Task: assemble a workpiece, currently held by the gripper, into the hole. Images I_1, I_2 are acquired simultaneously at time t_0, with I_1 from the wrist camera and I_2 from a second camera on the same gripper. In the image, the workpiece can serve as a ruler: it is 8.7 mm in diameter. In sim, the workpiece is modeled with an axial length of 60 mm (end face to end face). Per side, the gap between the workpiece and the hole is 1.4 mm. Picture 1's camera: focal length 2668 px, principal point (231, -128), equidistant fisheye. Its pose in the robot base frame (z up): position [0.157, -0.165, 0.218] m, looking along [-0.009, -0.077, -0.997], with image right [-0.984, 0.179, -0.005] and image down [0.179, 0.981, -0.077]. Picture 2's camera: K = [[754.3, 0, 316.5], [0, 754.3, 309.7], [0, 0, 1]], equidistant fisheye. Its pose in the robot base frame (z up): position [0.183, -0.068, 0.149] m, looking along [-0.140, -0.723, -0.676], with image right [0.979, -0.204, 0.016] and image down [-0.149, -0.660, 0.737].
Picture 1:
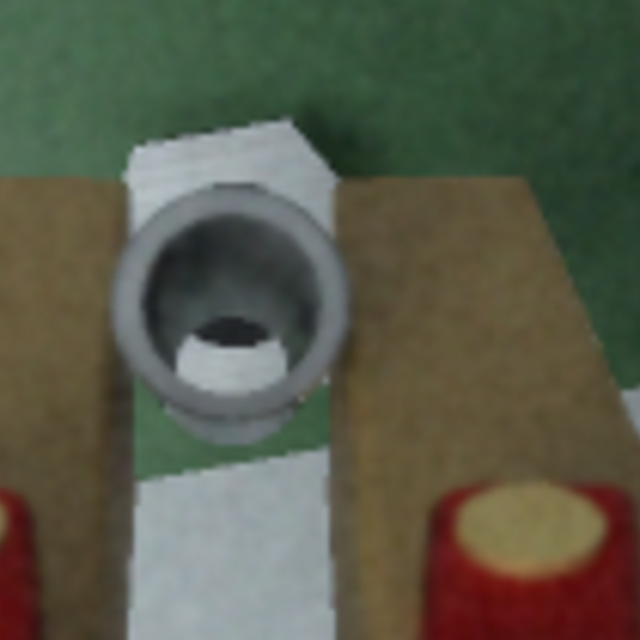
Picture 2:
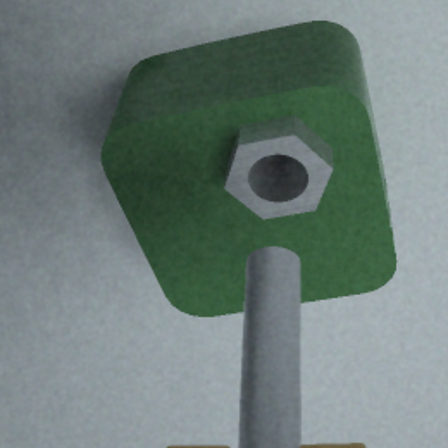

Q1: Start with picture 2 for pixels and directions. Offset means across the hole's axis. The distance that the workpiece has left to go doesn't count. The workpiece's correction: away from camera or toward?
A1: Away from the camera.

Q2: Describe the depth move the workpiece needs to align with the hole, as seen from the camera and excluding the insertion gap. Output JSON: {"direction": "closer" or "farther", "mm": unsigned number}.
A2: {"direction": "farther", "mm": 4}

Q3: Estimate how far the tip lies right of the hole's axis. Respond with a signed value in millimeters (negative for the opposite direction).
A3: 0

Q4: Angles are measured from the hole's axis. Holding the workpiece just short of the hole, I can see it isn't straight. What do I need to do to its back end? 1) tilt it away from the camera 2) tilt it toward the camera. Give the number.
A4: 2

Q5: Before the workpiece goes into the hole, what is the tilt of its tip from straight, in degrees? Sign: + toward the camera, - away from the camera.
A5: +8.7°

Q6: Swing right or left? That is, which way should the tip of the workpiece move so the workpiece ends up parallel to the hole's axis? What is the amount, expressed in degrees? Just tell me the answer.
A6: Right, 0.5°
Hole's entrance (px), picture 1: (235, 265)
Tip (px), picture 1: (231, 372)
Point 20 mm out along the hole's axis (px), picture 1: (234, 288)
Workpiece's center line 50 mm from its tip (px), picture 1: (231, 320)
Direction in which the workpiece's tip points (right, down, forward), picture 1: [0.00, 0.23, 0.97]
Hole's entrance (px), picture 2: (278, 179)
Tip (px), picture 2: (273, 263)
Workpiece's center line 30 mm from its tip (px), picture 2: (269, 437)
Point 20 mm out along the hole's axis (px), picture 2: (275, 250)
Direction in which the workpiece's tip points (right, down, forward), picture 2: [-0.01, -0.83, 0.56]
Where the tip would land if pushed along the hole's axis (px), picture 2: (277, 160)
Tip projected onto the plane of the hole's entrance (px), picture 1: (233, 327)
